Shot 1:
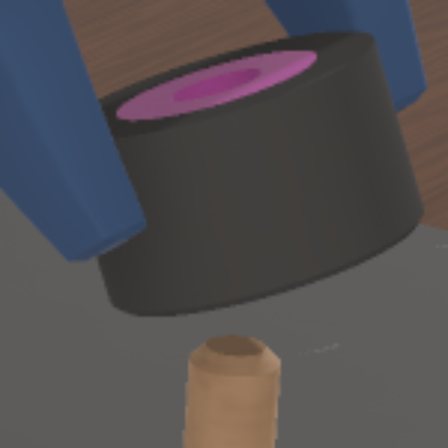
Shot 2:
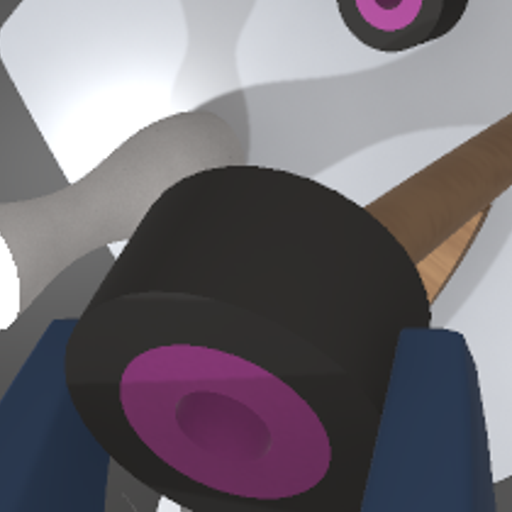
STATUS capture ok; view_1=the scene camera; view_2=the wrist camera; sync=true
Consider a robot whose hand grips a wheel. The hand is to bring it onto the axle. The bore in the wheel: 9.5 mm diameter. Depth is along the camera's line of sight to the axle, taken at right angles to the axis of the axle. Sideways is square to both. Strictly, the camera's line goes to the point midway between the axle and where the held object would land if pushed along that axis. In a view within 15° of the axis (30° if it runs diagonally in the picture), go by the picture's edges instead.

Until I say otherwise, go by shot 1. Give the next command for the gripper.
Swing the wheel's tail end 20° to the right and 7° toward the viewer, pivoting on its leading end. Move the wheel 2.7 mm to the left and 2.7 mm toward the viewer. Then push it straight on.
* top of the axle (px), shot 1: (235, 345)
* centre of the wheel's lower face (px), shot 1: (269, 261)
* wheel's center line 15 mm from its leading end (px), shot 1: (226, 118)
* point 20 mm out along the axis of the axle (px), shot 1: (248, 153)
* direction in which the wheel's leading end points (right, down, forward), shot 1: [0.28, 0.94, 0.19]
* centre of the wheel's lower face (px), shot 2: (281, 292)
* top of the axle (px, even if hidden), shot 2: (349, 266)
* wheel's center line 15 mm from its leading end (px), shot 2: (234, 399)
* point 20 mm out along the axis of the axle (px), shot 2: (248, 344)
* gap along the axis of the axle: 8.0 mm
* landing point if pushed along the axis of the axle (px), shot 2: (319, 264)
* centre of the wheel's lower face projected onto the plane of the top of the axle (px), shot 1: (264, 338)
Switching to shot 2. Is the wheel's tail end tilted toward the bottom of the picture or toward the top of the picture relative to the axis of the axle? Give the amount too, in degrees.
down, 21°
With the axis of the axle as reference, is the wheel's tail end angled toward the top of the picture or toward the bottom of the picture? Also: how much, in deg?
down, 21°
